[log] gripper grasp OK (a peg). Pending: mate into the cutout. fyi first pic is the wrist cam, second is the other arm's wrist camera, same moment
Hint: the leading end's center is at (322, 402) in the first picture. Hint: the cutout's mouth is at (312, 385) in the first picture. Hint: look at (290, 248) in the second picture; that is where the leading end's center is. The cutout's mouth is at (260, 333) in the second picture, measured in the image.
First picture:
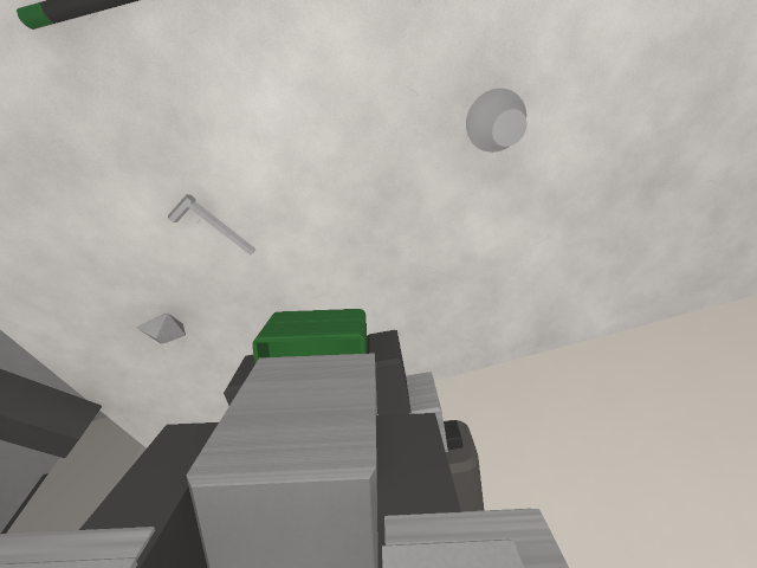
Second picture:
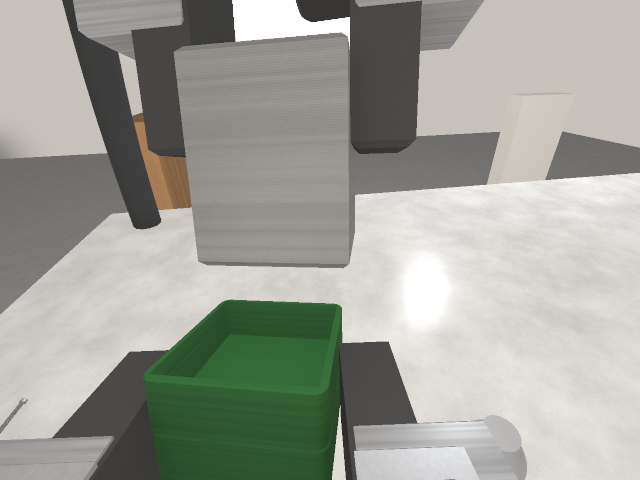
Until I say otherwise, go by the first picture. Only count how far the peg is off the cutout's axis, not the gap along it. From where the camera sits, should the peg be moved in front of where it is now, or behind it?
behind
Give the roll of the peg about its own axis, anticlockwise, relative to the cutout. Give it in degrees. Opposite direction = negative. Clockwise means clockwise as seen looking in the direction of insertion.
0
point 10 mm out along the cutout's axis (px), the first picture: (307, 404)
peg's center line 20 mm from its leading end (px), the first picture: (310, 457)
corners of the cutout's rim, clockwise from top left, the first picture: (256, 342), (359, 338), (364, 425), (268, 429)
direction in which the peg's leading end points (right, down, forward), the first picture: [-0.02, -0.28, 0.96]
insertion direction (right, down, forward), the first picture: [-0.02, -0.28, 0.96]
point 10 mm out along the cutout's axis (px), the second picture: (257, 293)
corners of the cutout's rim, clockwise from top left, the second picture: (148, 374), (226, 301), (336, 305), (319, 387)
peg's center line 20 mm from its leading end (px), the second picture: (286, 164)
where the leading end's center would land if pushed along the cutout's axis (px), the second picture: (293, 320)
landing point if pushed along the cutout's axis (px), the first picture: (330, 367)
